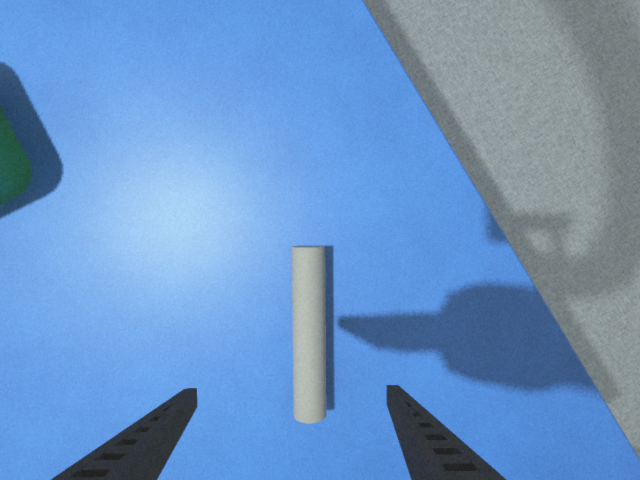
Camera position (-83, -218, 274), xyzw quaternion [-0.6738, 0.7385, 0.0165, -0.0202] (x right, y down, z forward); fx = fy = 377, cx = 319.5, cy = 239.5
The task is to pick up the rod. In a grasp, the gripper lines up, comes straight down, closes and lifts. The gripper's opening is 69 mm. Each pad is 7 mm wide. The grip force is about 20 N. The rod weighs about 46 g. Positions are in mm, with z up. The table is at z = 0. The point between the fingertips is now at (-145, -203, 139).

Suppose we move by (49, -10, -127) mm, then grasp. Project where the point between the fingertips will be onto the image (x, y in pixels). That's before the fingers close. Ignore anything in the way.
(311, 241)

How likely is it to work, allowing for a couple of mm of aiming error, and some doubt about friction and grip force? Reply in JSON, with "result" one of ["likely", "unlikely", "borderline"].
{"result": "borderline"}

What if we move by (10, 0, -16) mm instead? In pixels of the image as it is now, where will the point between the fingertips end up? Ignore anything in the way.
(292, 353)

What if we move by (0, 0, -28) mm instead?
(296, 366)

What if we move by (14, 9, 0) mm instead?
(264, 359)

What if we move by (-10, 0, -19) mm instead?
(297, 397)

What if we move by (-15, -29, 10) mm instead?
(378, 444)

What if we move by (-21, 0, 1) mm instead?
(298, 453)

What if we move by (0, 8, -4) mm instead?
(272, 392)

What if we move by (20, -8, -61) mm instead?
(311, 303)
